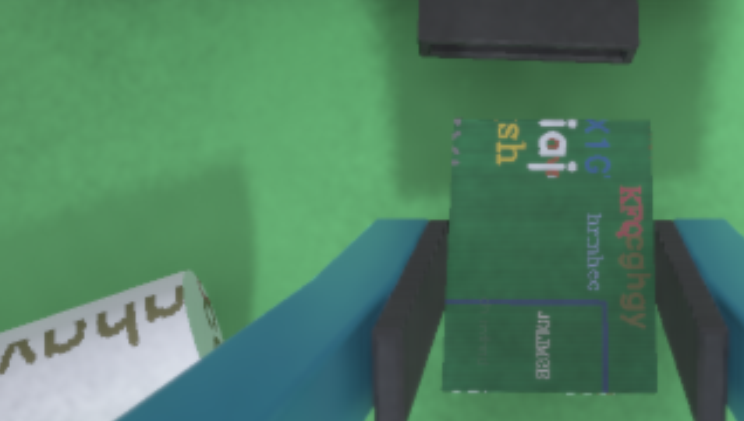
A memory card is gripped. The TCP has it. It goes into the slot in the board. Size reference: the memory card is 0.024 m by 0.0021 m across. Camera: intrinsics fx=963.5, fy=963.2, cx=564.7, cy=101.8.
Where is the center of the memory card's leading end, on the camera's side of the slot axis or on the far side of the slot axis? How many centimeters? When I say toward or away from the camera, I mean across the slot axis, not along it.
camera's side, 0.22 cm
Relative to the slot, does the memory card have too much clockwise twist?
No.
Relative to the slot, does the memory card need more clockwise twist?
Yes.
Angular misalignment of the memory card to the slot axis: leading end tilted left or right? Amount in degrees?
0 deg
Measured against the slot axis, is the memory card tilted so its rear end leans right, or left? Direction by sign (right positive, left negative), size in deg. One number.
0
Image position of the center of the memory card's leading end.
[552, 121]
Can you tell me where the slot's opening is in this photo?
[528, 53]
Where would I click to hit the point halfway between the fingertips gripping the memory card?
[551, 255]
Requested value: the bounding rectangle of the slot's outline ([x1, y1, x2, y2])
[431, 45, 624, 60]
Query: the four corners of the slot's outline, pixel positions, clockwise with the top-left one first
[431, 45], [624, 52], [621, 60], [431, 53]
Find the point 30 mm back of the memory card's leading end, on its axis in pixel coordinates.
[549, 374]
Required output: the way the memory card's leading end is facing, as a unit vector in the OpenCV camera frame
[0.00, -0.94, 0.33]
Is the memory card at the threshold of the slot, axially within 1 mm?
no
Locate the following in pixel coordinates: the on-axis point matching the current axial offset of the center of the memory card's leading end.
[527, 127]
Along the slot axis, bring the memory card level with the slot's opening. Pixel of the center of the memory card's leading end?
[552, 46]
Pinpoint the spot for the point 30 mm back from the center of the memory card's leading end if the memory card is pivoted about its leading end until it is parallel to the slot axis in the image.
[552, 374]
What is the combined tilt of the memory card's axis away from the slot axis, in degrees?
1 deg
